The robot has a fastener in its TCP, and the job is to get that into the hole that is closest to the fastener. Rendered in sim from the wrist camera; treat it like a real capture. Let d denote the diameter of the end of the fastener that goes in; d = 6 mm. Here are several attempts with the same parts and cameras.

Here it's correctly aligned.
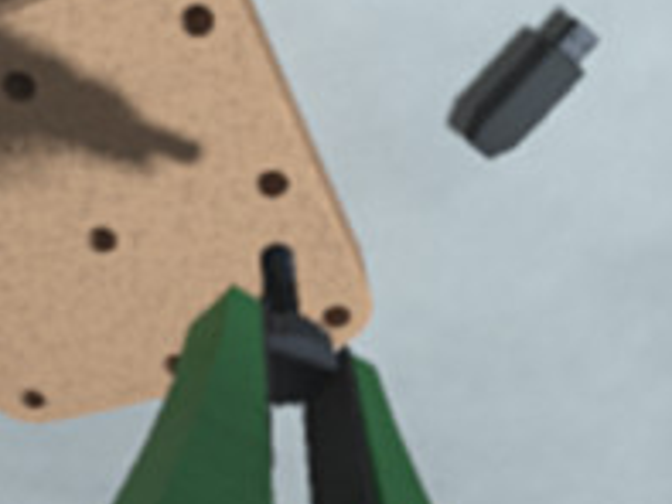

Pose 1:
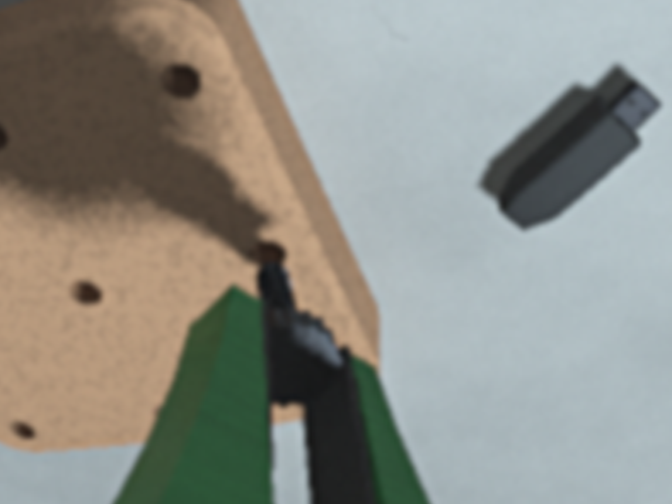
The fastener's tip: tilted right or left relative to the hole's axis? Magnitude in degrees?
Left, 8°
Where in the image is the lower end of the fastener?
(272, 276)
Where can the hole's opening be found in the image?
(268, 254)
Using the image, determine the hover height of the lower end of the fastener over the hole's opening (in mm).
4.0 mm

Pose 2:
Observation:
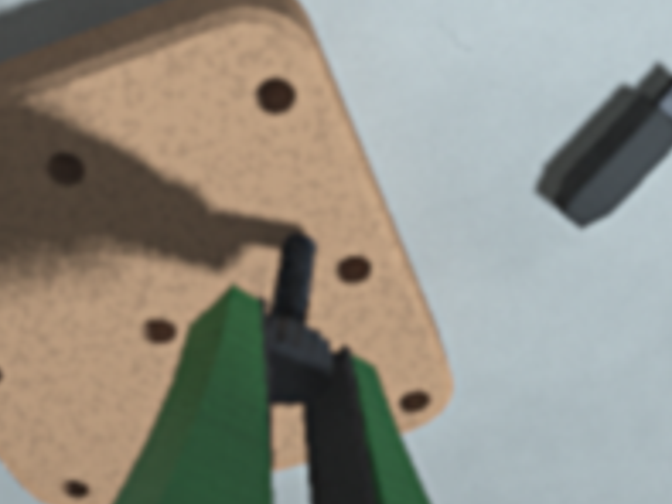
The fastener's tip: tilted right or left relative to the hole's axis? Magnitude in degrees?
Right, 10°
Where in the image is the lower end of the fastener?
(299, 244)
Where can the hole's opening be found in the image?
(353, 270)
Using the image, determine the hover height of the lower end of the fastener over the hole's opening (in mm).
1.6 mm

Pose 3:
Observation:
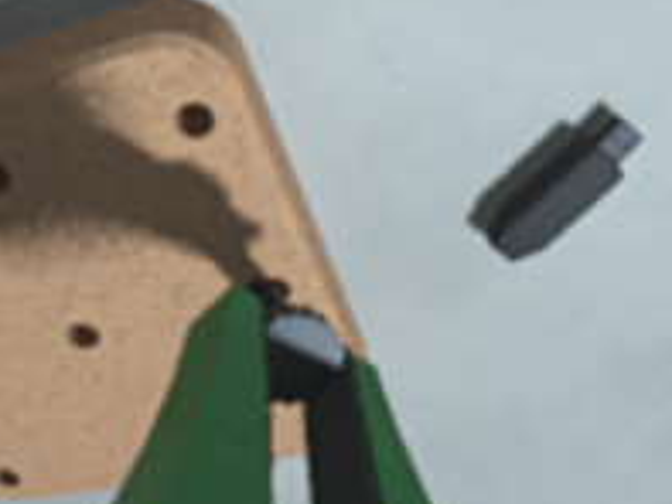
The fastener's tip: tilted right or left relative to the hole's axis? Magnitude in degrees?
Left, 9°
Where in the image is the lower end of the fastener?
(259, 293)
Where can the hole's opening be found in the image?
(272, 291)
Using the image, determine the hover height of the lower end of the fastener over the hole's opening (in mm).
2.9 mm

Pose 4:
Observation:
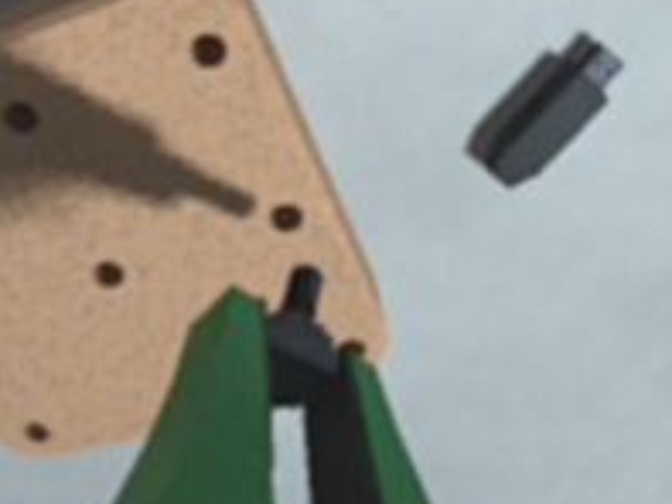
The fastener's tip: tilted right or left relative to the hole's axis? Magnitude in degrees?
Right, 9°
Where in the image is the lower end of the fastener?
(306, 277)
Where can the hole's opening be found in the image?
(286, 218)
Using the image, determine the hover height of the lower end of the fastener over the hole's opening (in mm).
16.4 mm

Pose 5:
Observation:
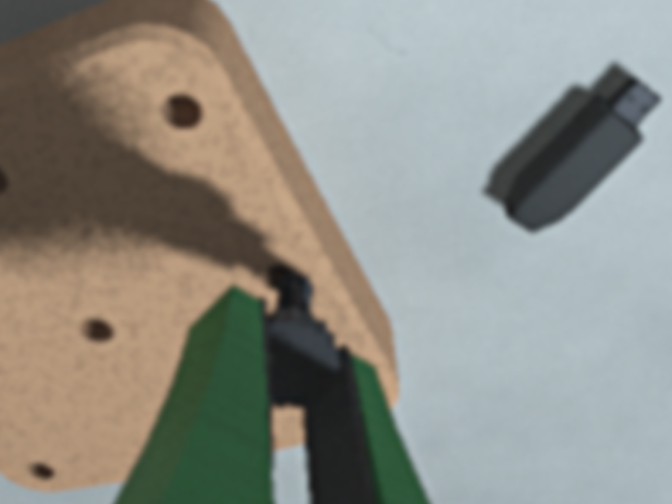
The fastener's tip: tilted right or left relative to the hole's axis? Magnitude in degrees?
Right, 3°
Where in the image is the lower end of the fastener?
(296, 287)
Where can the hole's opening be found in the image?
(280, 278)
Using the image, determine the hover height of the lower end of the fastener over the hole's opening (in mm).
1.0 mm

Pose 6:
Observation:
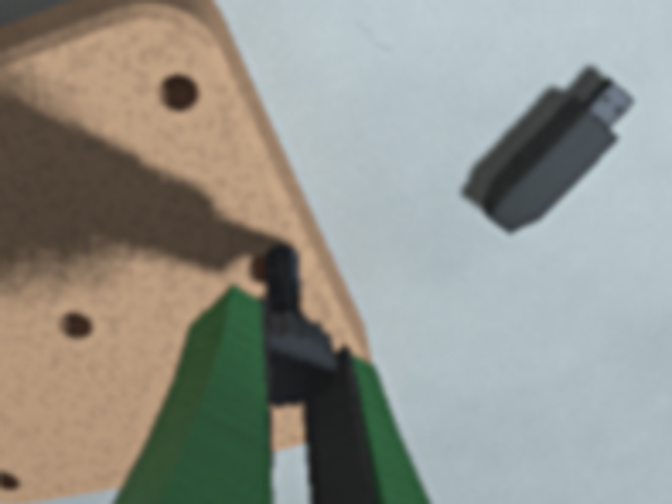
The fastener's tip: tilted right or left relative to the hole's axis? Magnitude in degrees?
Right, 2°
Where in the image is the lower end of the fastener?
(282, 256)
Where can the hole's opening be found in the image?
(266, 270)
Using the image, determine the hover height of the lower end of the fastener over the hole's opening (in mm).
1.0 mm
